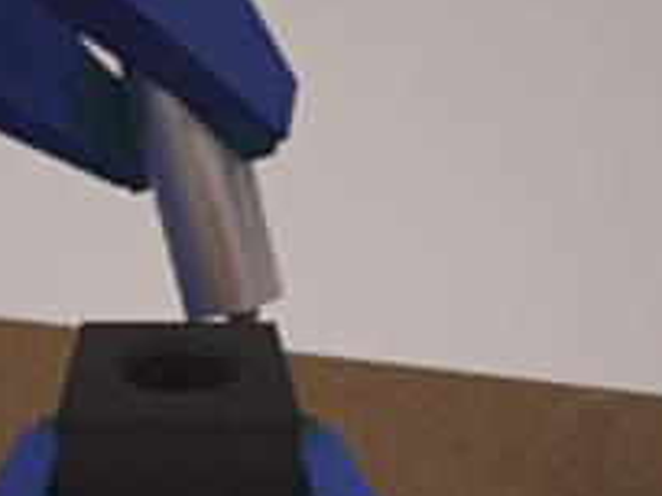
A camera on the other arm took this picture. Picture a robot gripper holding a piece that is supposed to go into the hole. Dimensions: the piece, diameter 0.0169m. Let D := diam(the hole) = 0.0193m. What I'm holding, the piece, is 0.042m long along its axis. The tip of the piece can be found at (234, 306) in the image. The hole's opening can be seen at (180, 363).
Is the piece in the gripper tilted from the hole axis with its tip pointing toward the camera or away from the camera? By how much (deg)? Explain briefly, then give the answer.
If it were straight, the piece would be seen about 70° from end-on
It's seen about 82° from end-on
Its tail end leans 82 - 70 = 12° away from the camera, so its tip points toward the camera
Final answer: toward, 12 degrees
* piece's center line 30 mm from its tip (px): (188, 122)
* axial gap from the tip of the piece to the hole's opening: 10.1 mm
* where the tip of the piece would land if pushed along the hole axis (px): (232, 361)
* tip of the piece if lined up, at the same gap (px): (181, 307)
